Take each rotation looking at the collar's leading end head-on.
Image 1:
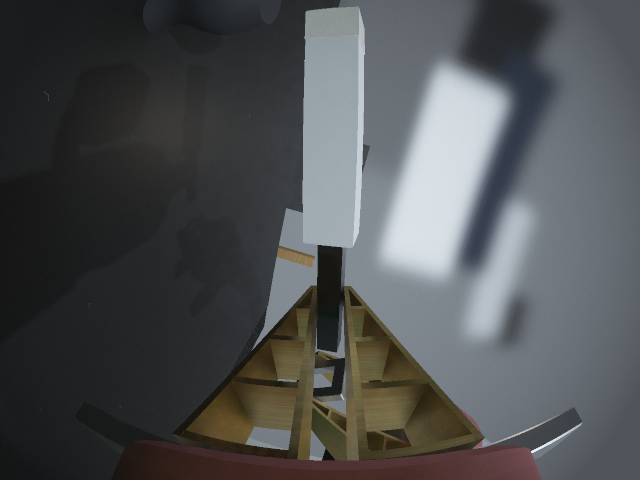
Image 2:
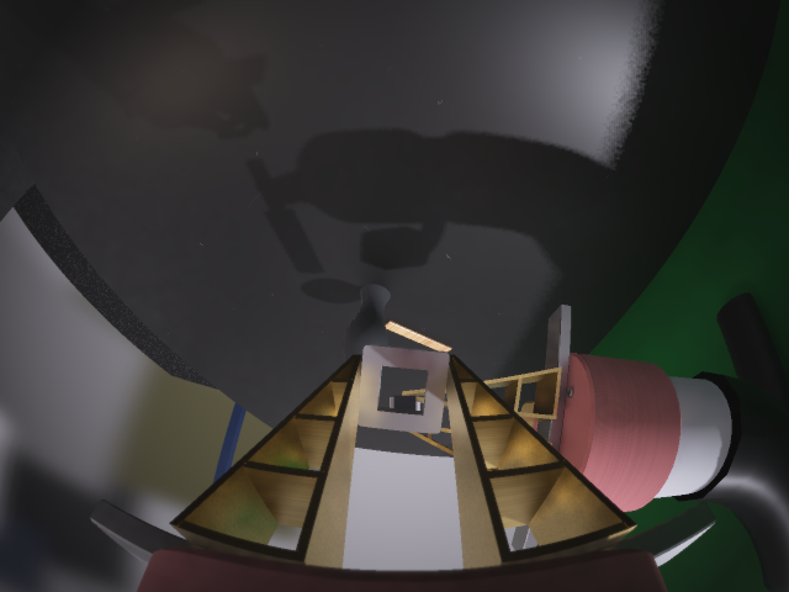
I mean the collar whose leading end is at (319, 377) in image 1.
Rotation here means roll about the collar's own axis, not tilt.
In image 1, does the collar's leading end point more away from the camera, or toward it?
toward
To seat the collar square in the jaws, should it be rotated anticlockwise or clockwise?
clockwise
